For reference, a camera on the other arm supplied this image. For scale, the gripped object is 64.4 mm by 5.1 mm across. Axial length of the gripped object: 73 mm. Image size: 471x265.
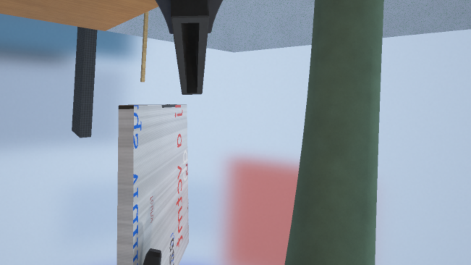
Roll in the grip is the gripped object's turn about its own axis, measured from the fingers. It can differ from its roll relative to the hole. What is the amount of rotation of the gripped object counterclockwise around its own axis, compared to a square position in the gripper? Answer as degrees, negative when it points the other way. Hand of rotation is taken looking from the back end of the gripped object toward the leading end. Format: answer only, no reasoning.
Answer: 13
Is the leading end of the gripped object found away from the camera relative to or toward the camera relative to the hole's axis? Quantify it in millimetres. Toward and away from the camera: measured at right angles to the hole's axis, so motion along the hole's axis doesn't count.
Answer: Away, 7.6 mm
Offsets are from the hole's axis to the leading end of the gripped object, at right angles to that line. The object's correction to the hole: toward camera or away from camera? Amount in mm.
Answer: Toward camera, 7.6 mm.
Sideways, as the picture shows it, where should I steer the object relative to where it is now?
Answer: Further right
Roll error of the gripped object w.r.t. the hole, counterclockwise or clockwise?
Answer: Counterclockwise
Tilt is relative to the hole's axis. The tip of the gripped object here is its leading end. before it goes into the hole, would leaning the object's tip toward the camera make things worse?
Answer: yes
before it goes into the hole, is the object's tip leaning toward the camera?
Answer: yes
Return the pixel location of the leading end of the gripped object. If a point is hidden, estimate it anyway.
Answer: (162, 104)
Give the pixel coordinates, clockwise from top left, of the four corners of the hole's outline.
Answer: (181, 23), (199, 22), (197, 93), (186, 93)
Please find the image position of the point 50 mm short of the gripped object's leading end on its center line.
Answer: (163, 226)
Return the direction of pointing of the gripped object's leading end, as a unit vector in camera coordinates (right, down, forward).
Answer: [-0.02, -1.00, 0.09]
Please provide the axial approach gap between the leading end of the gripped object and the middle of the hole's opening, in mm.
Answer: 13.7 mm
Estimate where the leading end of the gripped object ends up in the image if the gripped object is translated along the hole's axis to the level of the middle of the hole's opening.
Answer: (163, 75)
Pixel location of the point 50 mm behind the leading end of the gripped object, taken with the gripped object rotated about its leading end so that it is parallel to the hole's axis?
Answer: (159, 239)
